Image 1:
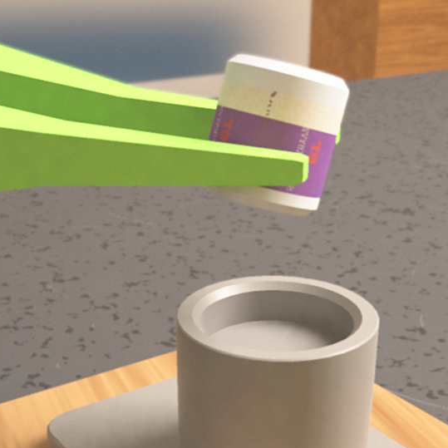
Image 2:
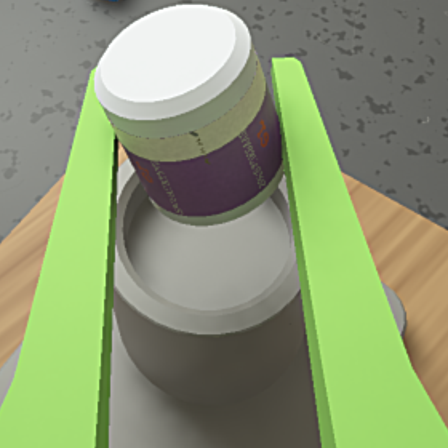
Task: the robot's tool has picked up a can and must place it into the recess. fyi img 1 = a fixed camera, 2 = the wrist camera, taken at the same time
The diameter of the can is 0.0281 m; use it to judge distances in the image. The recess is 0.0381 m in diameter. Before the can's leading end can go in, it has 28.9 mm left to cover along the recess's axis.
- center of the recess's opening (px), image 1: [276, 313]
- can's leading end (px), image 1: [255, 201]
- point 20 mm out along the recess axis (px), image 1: [279, 236]
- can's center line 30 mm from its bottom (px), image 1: [289, 71]
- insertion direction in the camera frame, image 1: [0.01, 0.91, 0.42]
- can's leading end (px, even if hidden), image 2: [218, 169]
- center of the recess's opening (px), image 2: [206, 219]
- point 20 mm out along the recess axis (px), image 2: [204, 170]
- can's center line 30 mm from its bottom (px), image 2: [168, 53]
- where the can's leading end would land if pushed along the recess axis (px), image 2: [219, 241]
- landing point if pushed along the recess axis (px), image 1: [253, 314]
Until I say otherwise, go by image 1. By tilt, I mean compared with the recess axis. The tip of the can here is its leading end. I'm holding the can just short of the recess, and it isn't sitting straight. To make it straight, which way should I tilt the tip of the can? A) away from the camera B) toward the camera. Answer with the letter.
A
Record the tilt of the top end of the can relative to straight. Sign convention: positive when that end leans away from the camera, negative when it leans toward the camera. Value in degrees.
12°
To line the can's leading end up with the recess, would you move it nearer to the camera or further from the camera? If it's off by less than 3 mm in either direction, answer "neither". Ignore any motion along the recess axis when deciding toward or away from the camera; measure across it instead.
neither
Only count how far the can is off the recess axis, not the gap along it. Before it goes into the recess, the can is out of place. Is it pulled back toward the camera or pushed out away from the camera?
Pulled back
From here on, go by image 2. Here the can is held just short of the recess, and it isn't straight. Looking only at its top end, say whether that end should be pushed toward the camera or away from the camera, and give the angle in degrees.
Toward the camera, 10°
